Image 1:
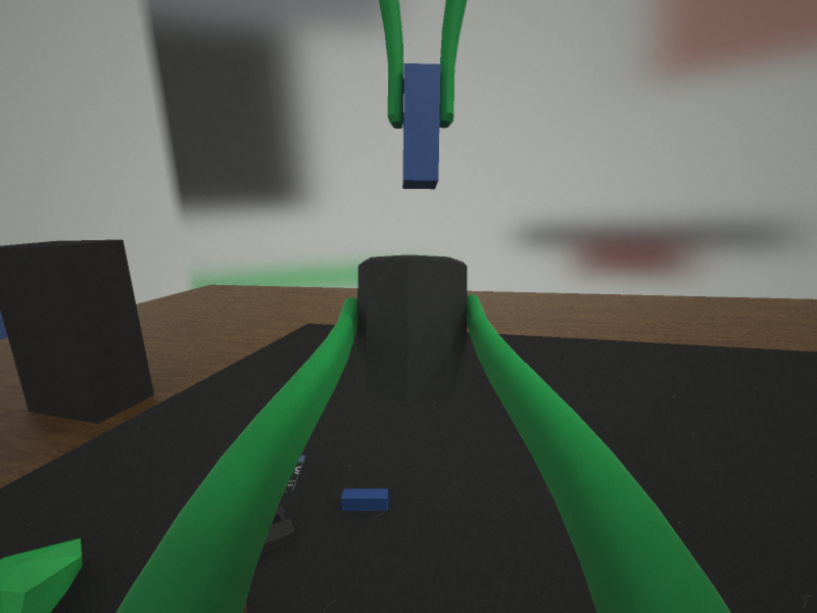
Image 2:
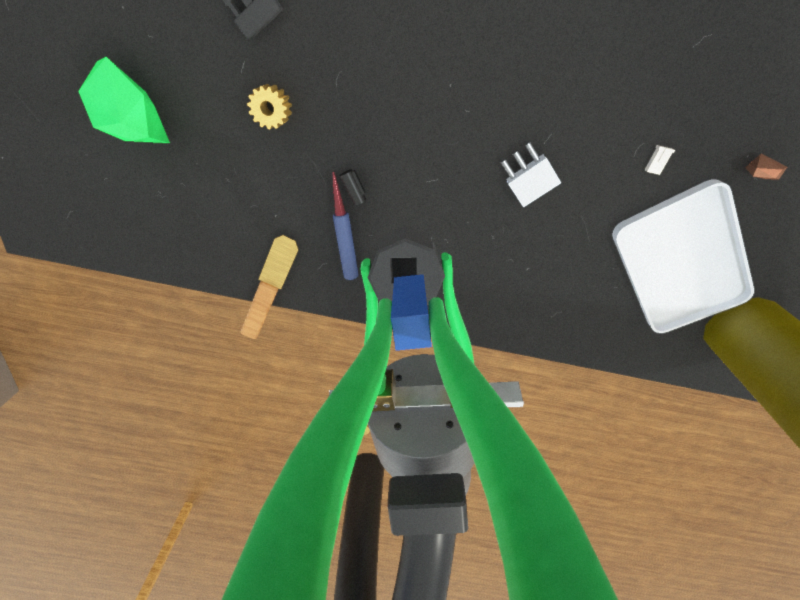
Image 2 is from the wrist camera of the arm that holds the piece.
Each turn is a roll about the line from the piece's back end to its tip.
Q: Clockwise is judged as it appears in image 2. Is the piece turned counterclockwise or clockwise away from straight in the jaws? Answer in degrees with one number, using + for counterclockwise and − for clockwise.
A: 5

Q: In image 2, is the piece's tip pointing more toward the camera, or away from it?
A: away
